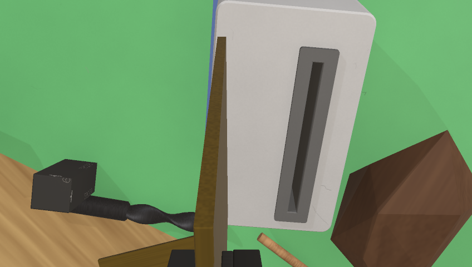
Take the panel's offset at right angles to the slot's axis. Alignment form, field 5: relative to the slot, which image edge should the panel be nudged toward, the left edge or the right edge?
Right edge

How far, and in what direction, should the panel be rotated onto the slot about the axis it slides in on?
5 degrees clockwise

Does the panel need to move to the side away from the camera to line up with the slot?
Yes

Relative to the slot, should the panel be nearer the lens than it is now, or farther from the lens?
Farther

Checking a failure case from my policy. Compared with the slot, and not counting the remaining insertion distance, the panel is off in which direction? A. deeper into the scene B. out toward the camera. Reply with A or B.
B
